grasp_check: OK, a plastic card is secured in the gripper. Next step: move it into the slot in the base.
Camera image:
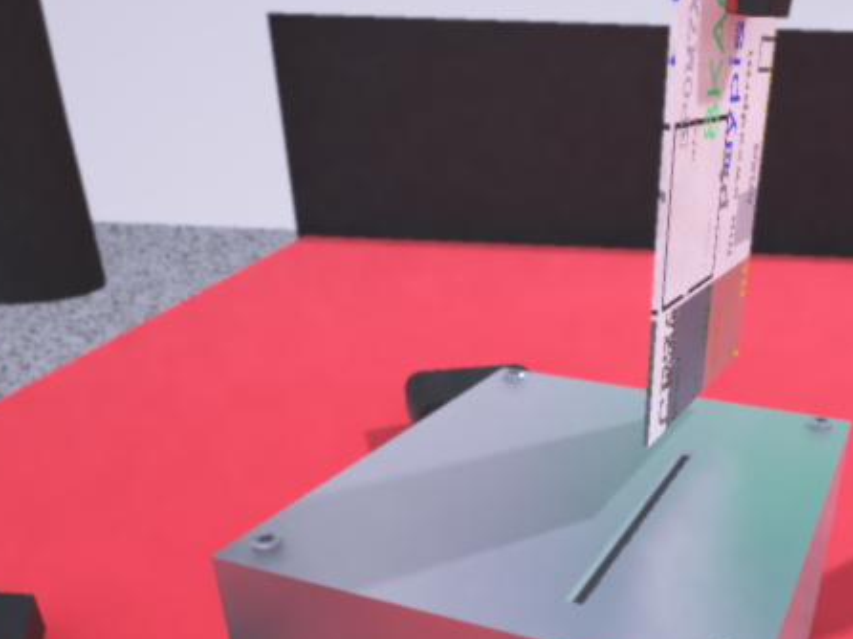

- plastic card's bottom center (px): (696, 395)
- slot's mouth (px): (640, 514)
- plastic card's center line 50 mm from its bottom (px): (726, 81)
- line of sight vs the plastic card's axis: 71°
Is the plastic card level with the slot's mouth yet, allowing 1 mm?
no
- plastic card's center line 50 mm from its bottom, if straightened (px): (726, 81)
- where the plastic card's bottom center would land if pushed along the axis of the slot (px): (691, 444)
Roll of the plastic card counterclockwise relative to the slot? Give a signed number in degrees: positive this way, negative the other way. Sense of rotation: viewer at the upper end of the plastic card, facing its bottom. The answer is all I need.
-2
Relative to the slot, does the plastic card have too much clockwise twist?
Yes.
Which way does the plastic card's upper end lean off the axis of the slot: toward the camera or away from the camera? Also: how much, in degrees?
0°
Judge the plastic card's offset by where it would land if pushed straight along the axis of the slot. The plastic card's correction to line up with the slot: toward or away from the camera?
Toward
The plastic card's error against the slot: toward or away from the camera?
Away
